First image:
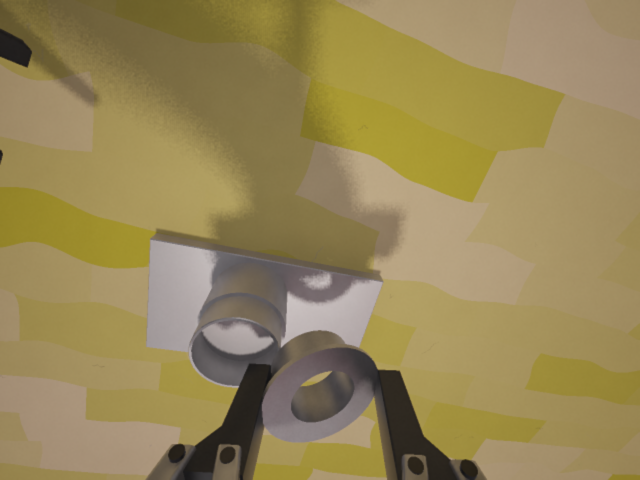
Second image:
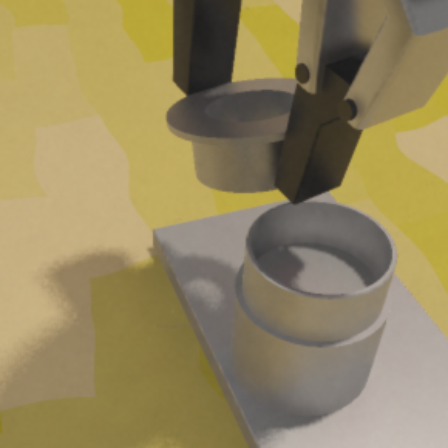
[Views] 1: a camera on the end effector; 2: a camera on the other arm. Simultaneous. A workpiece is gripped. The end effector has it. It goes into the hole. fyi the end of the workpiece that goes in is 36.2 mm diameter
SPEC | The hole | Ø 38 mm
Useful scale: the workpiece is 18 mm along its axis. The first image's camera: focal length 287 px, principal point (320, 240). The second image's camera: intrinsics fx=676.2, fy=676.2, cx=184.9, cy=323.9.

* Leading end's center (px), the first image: (310, 363)
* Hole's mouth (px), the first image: (234, 354)
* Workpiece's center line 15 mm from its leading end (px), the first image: (321, 390)
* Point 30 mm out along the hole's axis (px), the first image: (218, 418)
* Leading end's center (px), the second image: (256, 166)
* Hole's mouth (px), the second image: (320, 244)
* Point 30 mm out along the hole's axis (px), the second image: (339, 148)
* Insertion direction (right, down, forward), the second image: [0.00, 0.68, 0.74]
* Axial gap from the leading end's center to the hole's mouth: 4.5 mm
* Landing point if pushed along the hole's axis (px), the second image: (255, 178)
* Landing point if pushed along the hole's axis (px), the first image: (310, 356)
